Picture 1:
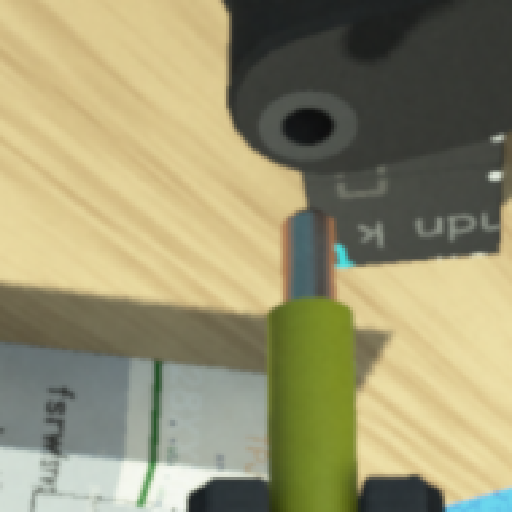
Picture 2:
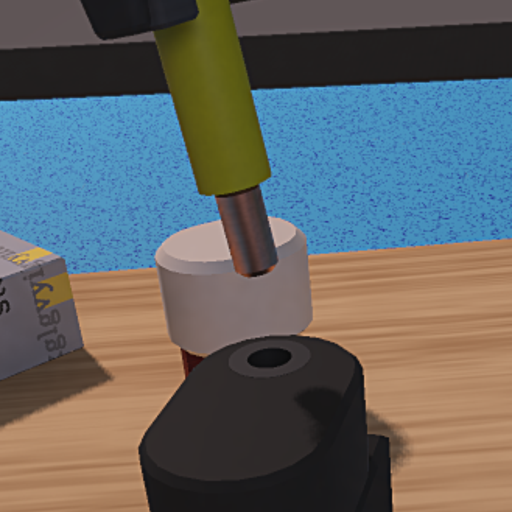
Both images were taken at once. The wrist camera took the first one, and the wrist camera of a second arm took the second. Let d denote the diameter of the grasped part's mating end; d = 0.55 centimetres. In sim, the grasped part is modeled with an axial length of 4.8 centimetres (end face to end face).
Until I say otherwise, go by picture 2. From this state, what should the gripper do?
Tilt the grasped part's rear end 8 degrees to the right and 5 degrees nearer to the camera, pivoting on its tip. Then push it straight in.
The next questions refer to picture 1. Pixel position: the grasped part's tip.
[307, 218]
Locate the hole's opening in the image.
[308, 126]
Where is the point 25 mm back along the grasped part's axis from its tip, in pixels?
[312, 447]
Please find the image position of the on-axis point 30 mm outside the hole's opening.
[307, 368]
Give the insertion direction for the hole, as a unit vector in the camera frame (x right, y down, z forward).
[0.03, -0.93, 0.37]
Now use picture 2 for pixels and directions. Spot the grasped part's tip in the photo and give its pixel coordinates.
[258, 271]
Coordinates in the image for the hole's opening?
[269, 358]
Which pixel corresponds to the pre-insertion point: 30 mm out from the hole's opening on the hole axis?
[241, 121]
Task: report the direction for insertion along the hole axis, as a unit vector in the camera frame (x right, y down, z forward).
[0.08, 0.85, 0.53]
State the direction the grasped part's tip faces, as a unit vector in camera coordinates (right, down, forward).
[0.22, 0.87, 0.45]
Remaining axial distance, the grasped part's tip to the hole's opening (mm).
12 mm
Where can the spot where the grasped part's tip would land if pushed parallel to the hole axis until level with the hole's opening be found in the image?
[268, 358]
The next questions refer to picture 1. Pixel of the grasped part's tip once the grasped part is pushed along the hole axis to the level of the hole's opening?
[308, 127]
